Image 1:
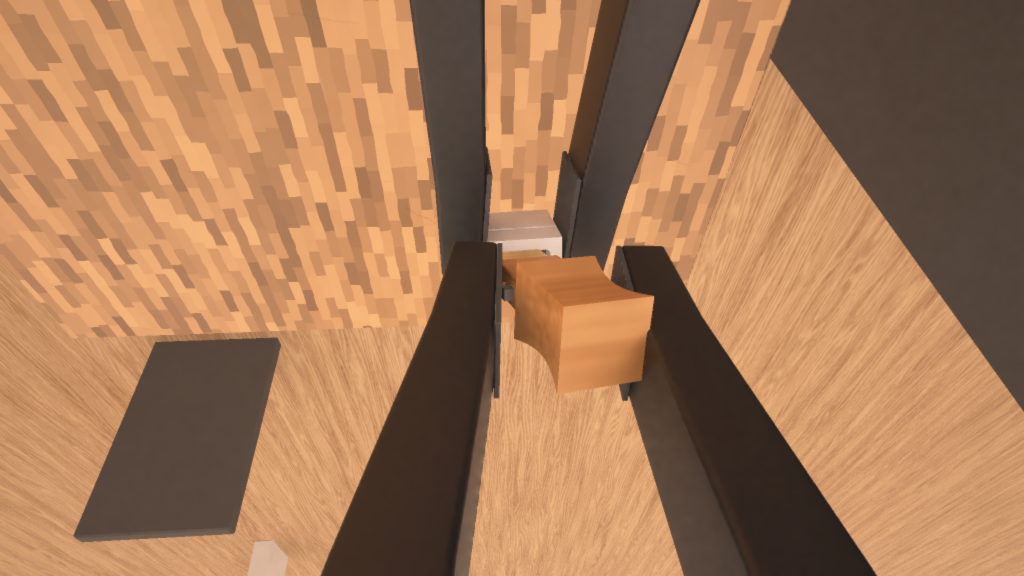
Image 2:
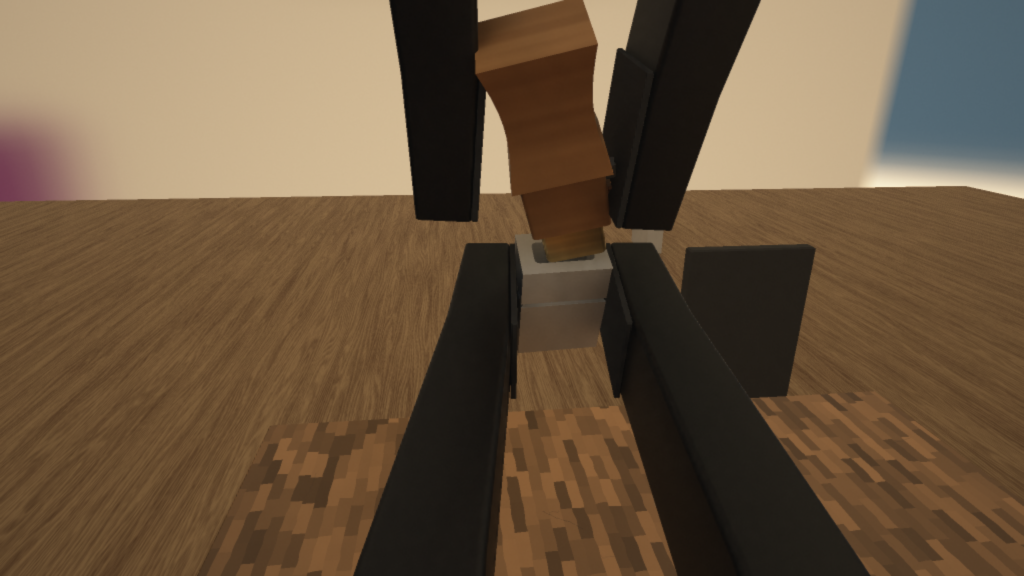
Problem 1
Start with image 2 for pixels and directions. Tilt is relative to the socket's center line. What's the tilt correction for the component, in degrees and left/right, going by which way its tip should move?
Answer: 14° left
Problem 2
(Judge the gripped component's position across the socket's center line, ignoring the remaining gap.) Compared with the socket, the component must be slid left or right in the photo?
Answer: Left
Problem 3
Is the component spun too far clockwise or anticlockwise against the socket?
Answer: clockwise
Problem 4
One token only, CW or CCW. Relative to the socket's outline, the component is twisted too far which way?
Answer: CW
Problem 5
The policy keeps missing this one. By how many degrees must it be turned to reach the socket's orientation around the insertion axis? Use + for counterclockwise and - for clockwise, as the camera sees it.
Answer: 4°
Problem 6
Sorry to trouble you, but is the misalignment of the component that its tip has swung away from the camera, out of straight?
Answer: Yes
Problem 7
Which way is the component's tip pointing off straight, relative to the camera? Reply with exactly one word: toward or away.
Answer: away
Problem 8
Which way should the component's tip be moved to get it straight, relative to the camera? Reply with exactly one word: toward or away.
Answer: toward
